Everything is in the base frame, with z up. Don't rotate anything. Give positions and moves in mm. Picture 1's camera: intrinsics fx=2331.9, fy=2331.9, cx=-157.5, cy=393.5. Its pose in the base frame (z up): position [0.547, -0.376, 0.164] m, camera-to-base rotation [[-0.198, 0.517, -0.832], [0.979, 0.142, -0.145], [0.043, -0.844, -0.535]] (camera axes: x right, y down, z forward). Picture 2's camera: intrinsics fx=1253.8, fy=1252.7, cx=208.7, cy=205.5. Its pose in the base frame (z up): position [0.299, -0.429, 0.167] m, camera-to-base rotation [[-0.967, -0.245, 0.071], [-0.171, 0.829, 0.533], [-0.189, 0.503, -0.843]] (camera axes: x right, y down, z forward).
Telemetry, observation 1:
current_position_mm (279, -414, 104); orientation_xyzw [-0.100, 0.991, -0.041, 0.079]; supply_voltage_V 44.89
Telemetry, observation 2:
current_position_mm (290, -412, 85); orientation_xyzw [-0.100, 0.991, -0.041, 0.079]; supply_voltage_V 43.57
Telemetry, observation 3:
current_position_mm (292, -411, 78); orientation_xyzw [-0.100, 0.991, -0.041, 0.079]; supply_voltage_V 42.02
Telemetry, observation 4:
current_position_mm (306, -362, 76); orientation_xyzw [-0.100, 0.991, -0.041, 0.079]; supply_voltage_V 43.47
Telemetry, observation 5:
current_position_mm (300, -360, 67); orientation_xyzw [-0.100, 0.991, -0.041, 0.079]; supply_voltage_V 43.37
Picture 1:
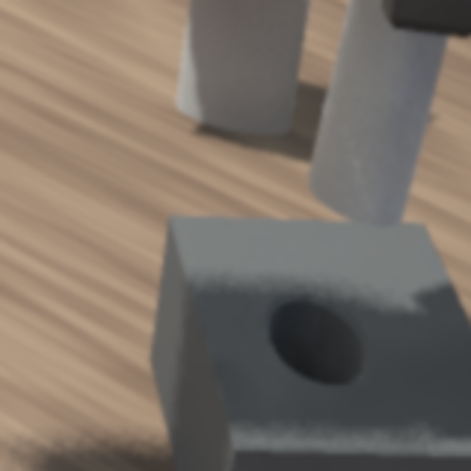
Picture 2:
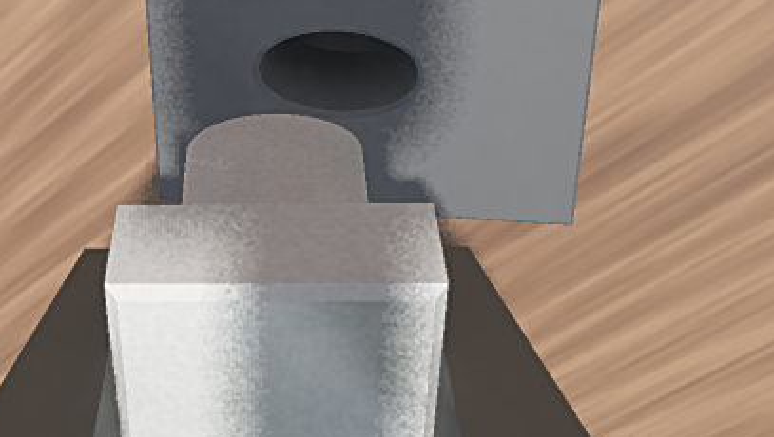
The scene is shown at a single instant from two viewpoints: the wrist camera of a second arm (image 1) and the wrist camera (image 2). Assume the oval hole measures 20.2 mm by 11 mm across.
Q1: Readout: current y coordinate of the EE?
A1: -360 mm

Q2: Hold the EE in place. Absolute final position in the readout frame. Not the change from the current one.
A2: (300, -360, 67)

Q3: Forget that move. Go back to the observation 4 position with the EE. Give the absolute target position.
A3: (306, -362, 76)
